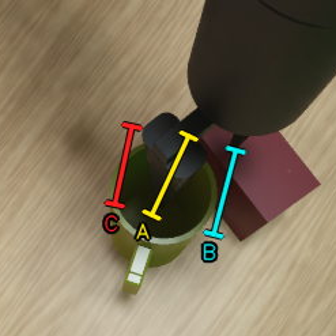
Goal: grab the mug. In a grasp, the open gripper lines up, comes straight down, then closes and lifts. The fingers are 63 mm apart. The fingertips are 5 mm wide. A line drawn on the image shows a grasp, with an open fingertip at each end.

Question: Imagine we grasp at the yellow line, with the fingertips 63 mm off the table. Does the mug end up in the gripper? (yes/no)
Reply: yes
